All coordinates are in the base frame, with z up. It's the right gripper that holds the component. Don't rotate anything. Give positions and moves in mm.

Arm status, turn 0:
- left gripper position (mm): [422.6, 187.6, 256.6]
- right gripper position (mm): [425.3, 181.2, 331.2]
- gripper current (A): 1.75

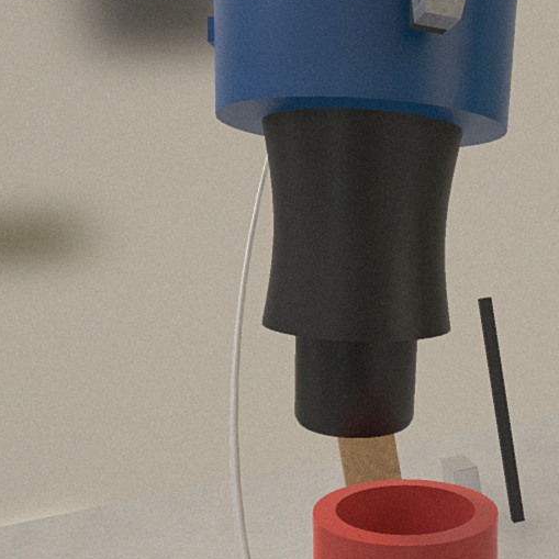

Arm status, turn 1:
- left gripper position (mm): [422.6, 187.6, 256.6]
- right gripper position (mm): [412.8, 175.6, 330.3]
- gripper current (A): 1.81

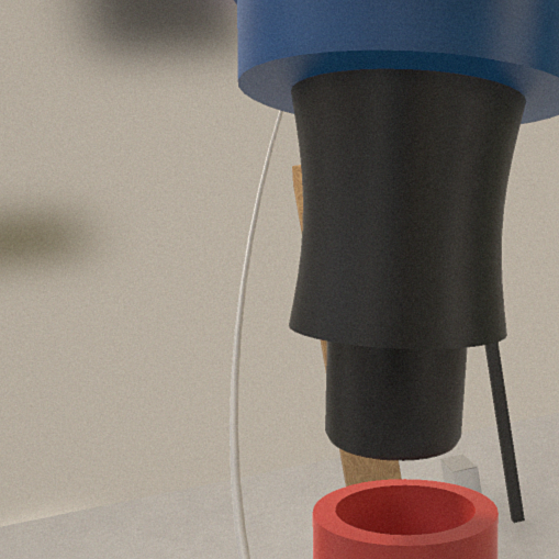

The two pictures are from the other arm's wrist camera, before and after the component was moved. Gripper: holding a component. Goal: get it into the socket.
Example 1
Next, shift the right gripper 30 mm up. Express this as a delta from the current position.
[0.0, 0.0, 30.0]

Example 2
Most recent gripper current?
1.81 A
